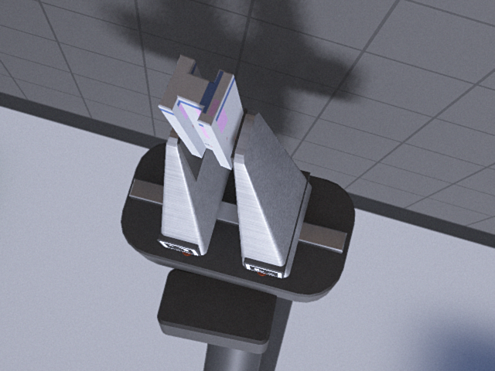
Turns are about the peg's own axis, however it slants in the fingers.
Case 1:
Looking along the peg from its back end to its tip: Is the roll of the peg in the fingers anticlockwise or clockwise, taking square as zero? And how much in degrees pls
anticlockwise, 8 deg
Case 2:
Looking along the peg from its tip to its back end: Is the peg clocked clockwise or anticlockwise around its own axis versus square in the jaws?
clockwise
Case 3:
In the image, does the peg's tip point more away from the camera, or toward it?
toward
